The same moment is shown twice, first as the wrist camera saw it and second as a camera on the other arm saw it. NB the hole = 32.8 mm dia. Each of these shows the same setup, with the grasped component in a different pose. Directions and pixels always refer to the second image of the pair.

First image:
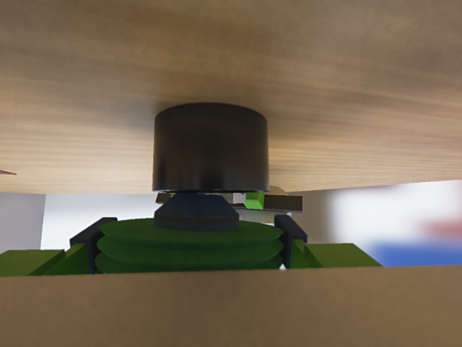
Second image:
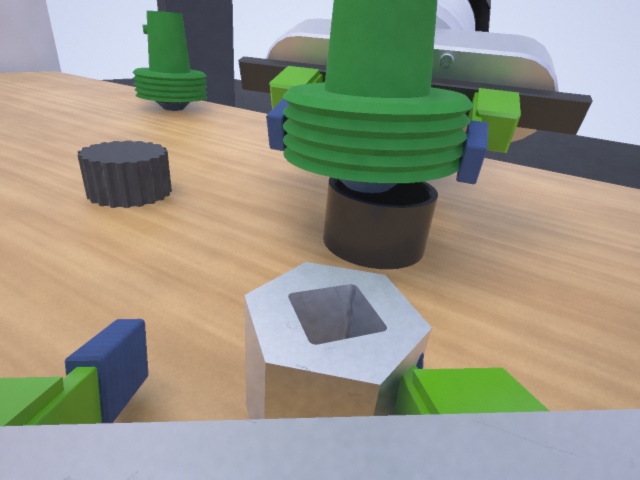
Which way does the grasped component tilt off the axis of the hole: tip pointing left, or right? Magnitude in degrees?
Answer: Right, 3°
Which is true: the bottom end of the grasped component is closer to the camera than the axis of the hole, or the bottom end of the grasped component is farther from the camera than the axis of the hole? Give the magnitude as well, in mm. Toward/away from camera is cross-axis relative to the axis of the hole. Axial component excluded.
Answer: Closer, 2.8 mm
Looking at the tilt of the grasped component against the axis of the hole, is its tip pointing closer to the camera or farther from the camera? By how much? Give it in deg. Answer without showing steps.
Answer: 0°
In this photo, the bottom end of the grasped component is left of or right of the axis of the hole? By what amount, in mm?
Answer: Left, 5.1 mm
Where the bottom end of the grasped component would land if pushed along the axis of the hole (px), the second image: (367, 186)

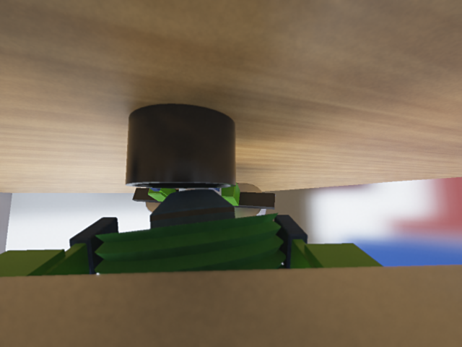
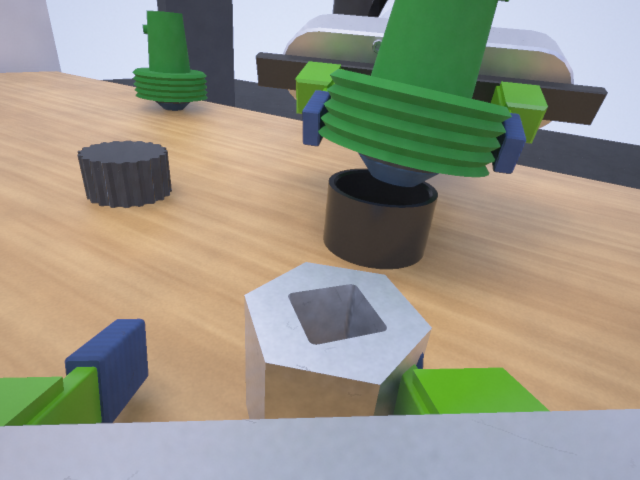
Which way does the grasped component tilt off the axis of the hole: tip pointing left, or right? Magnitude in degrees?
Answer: Left, 6°
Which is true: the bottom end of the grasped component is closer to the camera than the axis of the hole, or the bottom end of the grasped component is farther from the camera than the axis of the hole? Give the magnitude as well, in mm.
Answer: Farther, 1.3 mm
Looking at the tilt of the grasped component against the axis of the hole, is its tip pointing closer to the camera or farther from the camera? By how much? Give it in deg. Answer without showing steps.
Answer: Closer, 5°
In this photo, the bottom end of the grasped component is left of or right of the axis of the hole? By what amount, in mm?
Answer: Right, 3.2 mm
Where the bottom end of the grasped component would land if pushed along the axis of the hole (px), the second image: (392, 185)

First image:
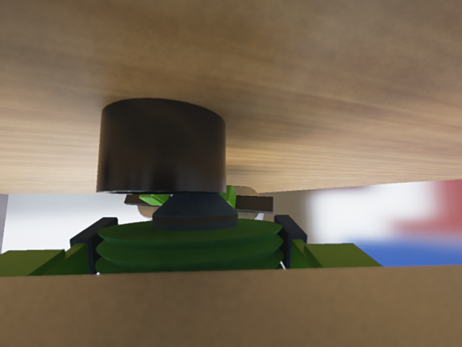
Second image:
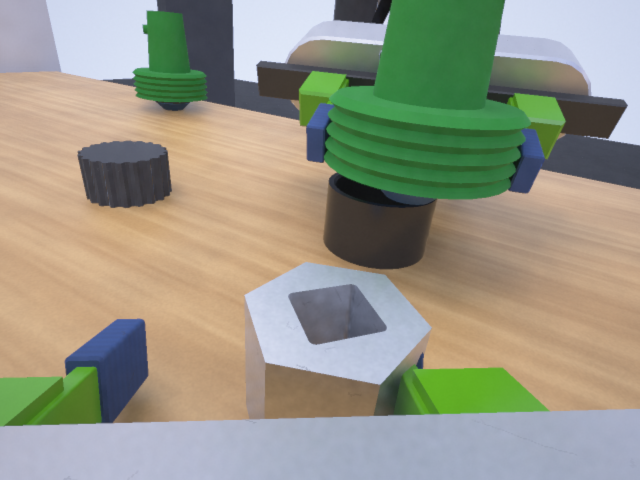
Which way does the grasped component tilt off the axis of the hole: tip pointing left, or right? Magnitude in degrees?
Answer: 0°
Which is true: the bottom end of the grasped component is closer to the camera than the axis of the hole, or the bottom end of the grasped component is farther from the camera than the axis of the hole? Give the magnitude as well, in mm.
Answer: Closer, 6.1 mm
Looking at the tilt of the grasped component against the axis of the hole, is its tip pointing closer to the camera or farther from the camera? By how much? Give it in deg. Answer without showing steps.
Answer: 0°
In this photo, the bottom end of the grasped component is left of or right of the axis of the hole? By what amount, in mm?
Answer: Right, 8.9 mm
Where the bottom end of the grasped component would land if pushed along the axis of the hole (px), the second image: (407, 195)

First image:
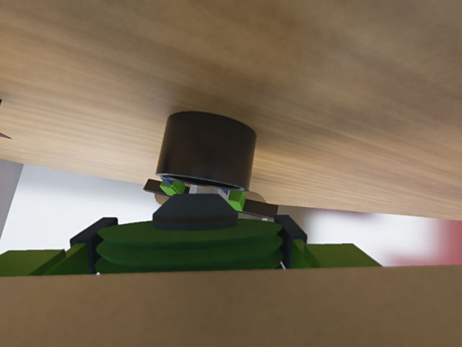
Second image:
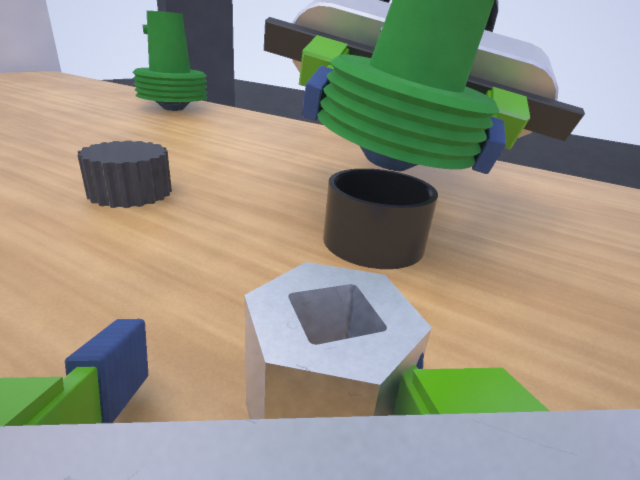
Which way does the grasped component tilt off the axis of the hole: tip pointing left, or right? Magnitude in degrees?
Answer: Left, 10°
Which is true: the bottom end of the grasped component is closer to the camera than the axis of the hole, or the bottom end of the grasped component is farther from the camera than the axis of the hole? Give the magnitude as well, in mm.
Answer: Farther, 12.4 mm
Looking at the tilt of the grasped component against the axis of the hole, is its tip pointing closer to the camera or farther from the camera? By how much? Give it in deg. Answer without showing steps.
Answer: Farther, 1°
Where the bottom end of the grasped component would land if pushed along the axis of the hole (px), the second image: (384, 174)

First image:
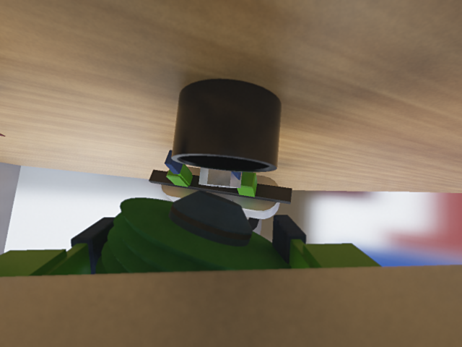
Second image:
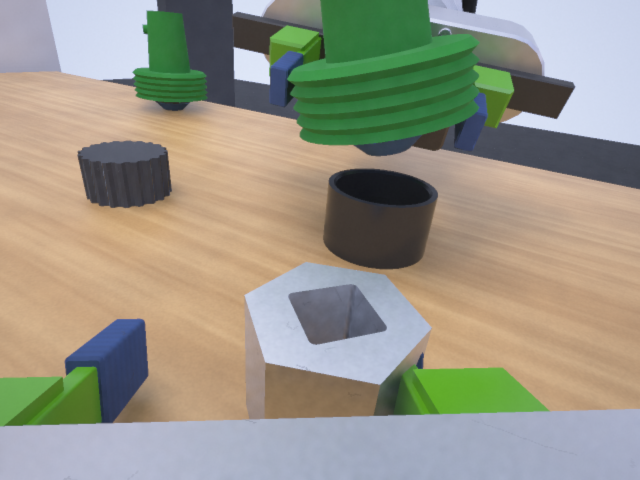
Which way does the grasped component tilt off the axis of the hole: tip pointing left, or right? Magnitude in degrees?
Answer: Right, 15°
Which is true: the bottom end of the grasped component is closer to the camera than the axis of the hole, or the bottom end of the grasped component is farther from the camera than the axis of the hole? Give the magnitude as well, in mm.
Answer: Farther, 3.7 mm
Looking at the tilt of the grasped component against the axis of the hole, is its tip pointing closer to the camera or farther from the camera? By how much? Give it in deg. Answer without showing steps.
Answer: Farther, 3°
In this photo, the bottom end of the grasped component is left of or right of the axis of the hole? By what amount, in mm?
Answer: Left, 0.3 mm
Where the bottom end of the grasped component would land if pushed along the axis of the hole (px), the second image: (382, 182)
